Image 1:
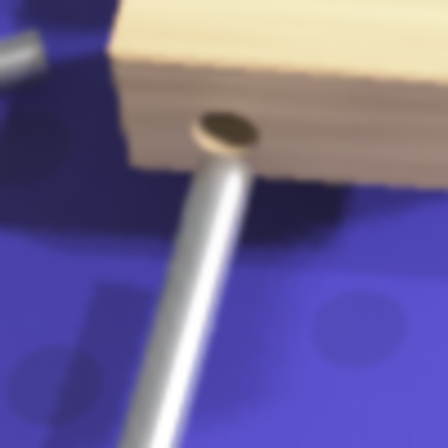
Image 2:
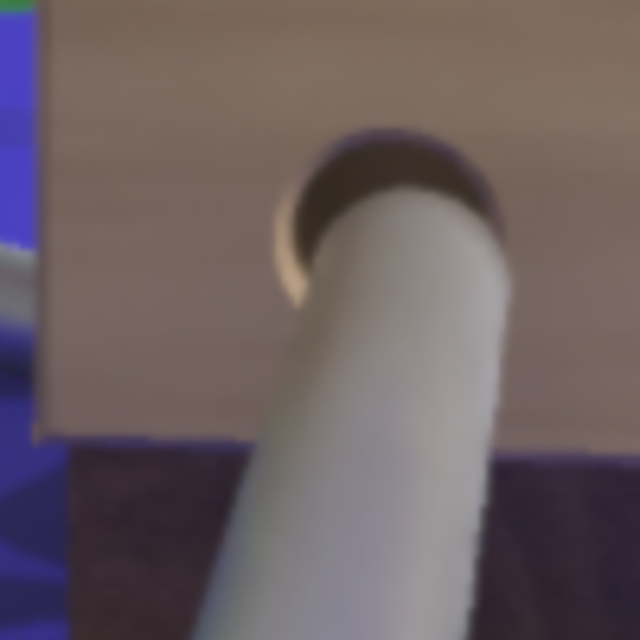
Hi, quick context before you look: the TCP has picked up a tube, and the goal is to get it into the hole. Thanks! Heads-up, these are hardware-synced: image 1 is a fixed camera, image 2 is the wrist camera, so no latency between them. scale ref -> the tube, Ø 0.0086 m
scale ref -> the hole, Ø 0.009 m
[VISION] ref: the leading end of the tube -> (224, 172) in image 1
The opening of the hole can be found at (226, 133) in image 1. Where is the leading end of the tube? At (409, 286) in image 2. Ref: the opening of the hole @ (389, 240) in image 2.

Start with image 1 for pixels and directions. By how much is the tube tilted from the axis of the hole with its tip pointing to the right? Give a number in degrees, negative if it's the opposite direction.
1.6
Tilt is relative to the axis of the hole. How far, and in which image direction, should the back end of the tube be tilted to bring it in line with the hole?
1.6° to the right
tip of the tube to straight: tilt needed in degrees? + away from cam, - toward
-2.3°
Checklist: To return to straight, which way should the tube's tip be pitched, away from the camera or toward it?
The tip should be pitched 2.3° toward the camera.
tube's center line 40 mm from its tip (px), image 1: (165, 385)
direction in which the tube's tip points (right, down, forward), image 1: [0.12, -0.64, 0.76]
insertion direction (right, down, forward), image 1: [0.10, -0.68, 0.73]
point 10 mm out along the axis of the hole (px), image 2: (381, 300)
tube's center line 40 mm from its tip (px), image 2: (352, 544)
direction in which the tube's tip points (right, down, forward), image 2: [0.14, -0.15, 0.98]
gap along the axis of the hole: 7.3 mm
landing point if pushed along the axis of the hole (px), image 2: (414, 242)
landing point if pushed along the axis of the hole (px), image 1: (233, 134)
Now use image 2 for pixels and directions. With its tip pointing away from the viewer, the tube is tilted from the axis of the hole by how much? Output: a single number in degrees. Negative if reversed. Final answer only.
2.5
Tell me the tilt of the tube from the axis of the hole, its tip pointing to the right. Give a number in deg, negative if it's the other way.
1.3
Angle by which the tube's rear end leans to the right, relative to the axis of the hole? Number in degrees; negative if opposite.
-1.3
